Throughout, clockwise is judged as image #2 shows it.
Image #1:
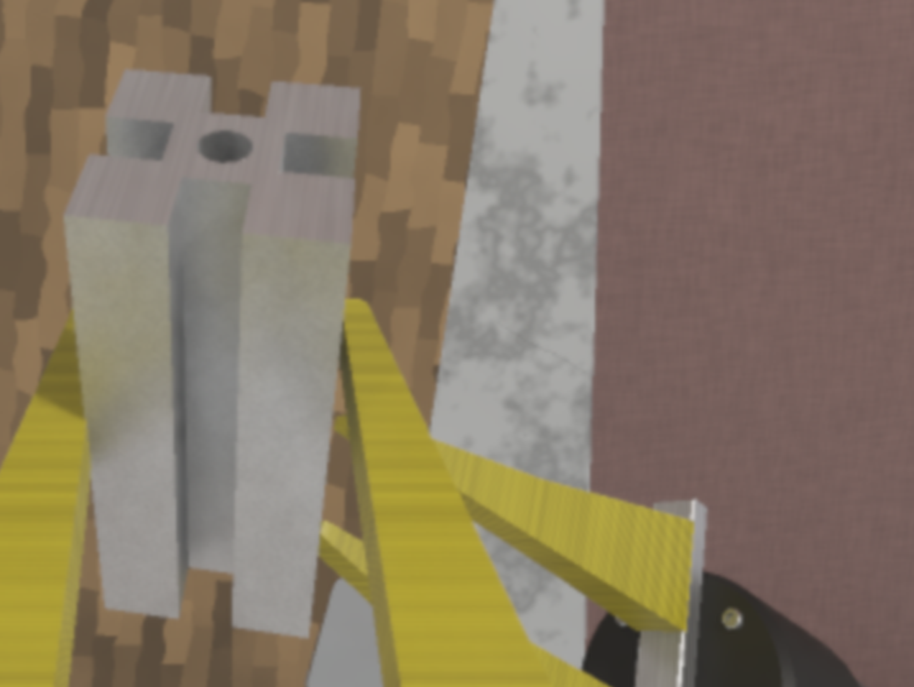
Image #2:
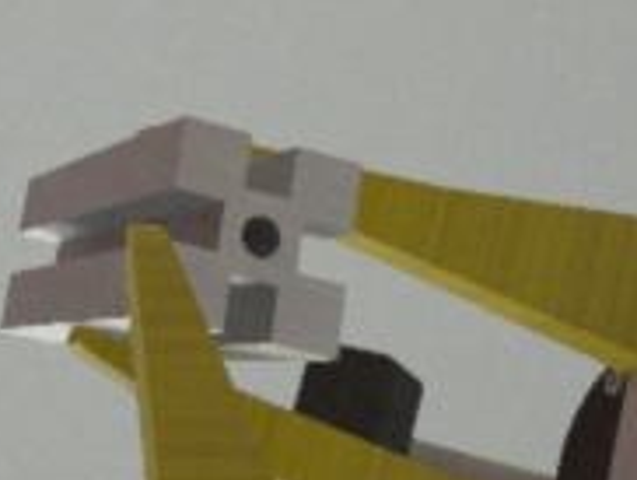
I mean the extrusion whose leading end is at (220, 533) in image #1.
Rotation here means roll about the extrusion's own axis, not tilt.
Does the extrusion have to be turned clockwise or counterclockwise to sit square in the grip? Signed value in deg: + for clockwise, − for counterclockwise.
+9
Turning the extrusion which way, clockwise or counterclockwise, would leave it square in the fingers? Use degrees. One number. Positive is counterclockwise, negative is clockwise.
-9
